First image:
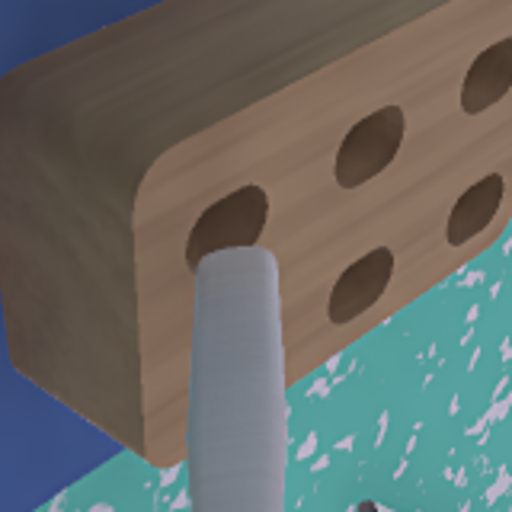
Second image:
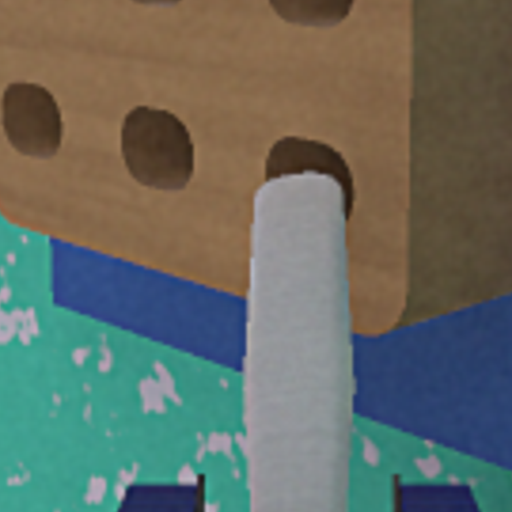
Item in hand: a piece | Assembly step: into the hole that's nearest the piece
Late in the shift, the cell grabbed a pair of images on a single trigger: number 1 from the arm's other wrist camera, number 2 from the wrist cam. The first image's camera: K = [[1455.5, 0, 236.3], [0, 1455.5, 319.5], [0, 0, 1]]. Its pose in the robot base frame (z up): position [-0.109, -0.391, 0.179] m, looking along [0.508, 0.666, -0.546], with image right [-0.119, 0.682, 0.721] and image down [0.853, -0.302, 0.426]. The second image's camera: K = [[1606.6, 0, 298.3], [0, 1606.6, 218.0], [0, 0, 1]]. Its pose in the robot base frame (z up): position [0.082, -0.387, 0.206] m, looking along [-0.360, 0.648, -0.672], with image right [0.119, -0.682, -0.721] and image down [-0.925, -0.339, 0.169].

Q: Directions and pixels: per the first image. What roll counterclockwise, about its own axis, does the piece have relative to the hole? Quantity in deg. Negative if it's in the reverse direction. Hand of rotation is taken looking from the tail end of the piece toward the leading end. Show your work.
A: Across its leading end, its midline runs from x=213, y=263 to x=260, y=256
Matched to the hole, that would run from x=213, y=261 to x=260, y=257
So it's rolled about 4° counterclockwise
Final answer: 4
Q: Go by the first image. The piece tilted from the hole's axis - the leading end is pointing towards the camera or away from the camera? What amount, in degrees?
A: Away, 44°
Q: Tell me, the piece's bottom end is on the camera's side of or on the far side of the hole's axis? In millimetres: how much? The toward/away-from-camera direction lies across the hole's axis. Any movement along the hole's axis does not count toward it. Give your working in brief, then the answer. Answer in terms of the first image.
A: The first image: leading end at x=236, y=259, hole at x=228, y=230
The second image: leading end at x=298, y=187, hole at x=308, y=184
Let g be the gap along the axis, d the offset away from the first image's camera, and s the offset downward in the first image
s ≈ 3.5 mm
In the first image it looks 3.5 mm out along the axis: 0.82 g + 0.58 d - 0.01 s = 3.5
In the second image it looks 0.2 mm across the axis (down is positive): -0.88 d - 0.47 s = 0.2
Solving: g = 5.8 mm, d = -2.1 mm
Final answer: Camera's side, 2.1 mm
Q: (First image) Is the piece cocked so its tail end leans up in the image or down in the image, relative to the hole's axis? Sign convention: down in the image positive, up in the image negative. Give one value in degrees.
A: 20
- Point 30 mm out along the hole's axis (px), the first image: x=369, y=307
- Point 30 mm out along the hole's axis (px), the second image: x=152, y=217
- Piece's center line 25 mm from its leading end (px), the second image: x=298, y=267
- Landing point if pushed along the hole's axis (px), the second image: x=326, y=181
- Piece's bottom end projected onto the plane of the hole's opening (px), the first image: x=211, y=245
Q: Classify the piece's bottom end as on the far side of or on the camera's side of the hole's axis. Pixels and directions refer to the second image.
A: Camera's side
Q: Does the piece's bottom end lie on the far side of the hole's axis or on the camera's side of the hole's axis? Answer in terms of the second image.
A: Camera's side
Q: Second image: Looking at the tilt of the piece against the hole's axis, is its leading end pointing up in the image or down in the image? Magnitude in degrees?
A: Up, 24°
